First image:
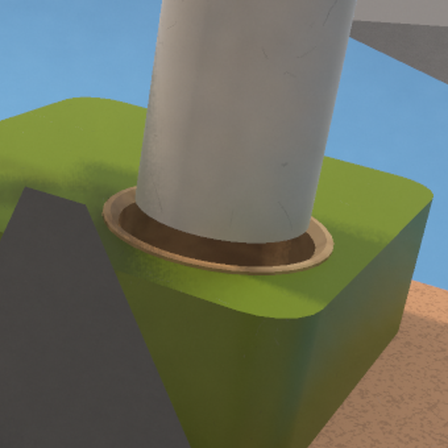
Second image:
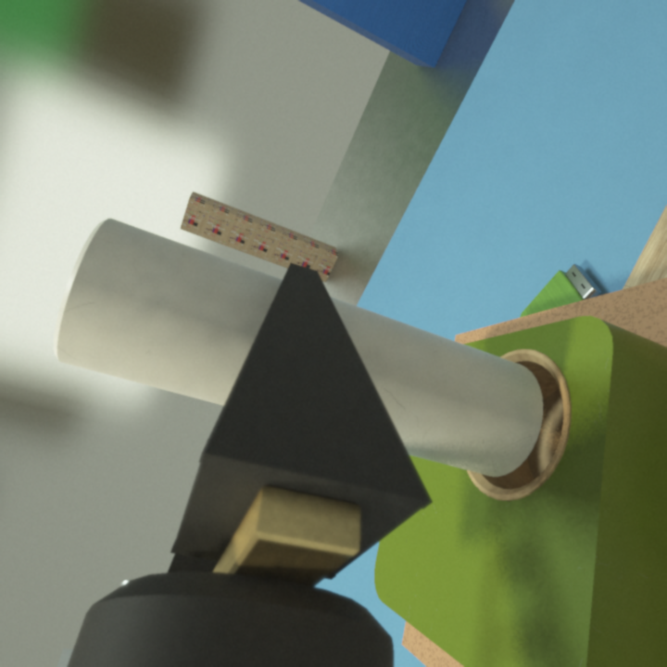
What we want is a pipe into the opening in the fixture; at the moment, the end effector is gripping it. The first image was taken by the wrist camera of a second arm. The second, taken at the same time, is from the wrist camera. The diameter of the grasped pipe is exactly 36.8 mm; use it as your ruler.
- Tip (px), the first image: (222, 208)
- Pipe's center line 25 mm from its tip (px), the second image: (433, 397)
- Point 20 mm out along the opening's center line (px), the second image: (455, 405)
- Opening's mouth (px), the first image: (218, 222)
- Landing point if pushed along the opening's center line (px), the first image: (219, 222)
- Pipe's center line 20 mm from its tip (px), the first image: (238, 115)
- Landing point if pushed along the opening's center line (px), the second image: (506, 420)
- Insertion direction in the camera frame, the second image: [0.91, 0.30, 0.30]
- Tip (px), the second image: (499, 418)
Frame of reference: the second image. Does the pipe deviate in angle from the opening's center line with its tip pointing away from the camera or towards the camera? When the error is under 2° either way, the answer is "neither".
neither
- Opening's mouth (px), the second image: (506, 421)
